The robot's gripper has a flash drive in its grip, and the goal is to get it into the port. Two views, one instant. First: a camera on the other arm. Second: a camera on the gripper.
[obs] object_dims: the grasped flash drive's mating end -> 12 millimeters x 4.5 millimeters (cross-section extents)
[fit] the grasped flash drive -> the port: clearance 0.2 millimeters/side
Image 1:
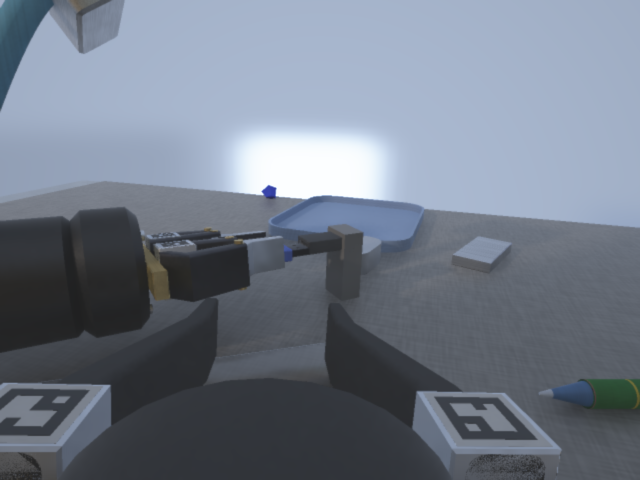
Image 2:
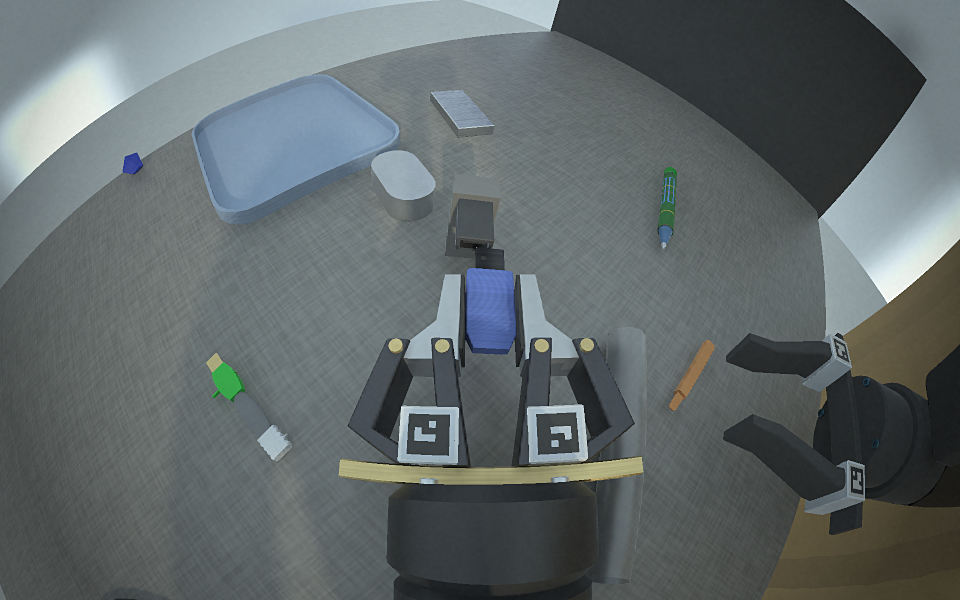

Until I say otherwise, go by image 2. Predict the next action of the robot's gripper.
Shift the flash drive 6 mm left and 1 mm to the near side. Then push it straight in.

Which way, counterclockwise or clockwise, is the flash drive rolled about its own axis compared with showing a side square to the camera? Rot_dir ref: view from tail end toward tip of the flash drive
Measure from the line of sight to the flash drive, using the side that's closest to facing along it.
Clockwise

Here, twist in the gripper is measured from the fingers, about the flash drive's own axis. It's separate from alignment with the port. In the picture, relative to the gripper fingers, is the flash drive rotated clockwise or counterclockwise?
It's rotated clockwise.

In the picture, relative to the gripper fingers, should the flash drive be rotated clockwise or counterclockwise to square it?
It should be rotated counterclockwise.

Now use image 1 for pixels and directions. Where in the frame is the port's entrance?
(303, 245)

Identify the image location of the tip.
(304, 248)

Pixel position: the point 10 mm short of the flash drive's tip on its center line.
(289, 251)

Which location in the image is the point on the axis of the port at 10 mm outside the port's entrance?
(288, 247)

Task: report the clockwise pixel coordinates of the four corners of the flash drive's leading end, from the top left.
(299, 242), (308, 248), (308, 255), (299, 249)

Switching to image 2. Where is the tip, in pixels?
(489, 251)

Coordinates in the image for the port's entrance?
(474, 245)

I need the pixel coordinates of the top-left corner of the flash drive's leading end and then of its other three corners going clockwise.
(475, 246), (503, 249), (501, 255), (474, 253)

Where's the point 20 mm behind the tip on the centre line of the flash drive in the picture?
(489, 290)

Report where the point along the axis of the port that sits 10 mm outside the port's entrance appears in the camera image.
(474, 263)

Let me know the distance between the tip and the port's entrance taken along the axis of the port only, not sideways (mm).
2

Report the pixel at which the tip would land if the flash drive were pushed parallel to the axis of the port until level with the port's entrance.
(488, 247)

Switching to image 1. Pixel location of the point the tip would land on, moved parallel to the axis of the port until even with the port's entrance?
(307, 248)
